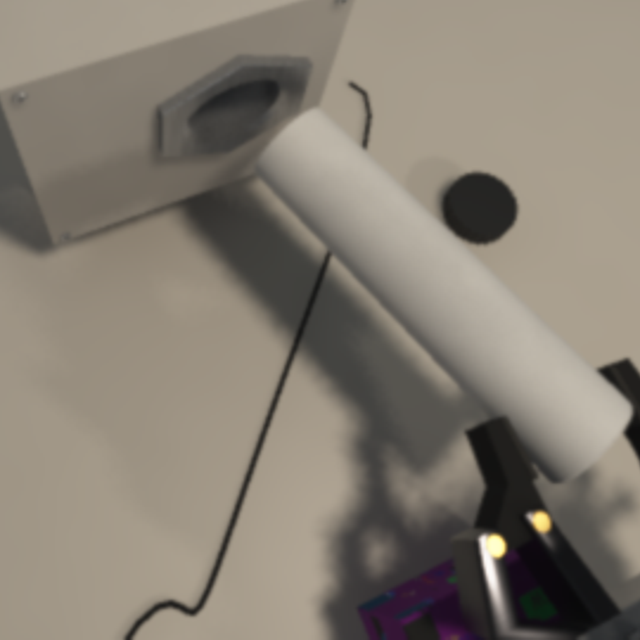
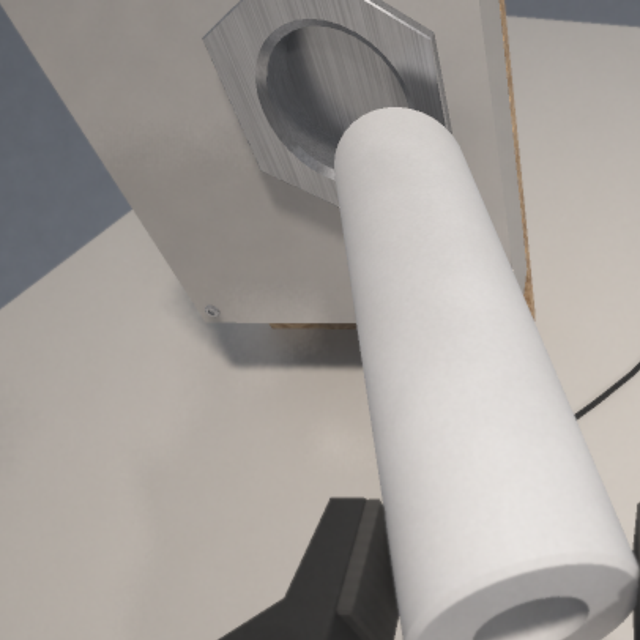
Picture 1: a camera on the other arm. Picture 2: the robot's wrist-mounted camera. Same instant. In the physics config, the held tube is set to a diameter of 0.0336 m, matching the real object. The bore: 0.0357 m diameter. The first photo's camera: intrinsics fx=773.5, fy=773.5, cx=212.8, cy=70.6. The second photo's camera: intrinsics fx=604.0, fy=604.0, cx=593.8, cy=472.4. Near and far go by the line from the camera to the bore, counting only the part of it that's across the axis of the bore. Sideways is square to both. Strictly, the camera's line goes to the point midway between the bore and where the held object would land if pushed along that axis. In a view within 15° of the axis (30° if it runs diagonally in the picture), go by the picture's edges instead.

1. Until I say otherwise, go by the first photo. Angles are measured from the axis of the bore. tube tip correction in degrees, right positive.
18.4

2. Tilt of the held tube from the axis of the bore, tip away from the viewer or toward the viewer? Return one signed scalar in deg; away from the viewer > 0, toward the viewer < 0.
-5.5

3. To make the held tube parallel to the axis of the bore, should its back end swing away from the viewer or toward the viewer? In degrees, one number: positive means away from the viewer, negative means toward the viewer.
-5.5

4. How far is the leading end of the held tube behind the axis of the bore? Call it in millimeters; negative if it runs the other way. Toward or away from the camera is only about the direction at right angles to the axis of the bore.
15.6
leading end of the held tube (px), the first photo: [288, 141]
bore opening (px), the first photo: [236, 113]
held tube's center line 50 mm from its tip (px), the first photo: [390, 243]
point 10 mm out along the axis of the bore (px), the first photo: [247, 137]
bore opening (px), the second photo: [338, 110]
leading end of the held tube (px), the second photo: [403, 177]
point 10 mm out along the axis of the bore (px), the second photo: [327, 128]
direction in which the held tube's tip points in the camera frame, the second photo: [-0.32, -0.75, 0.58]
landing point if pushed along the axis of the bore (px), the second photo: [412, 155]
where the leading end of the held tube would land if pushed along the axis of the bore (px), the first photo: [275, 114]
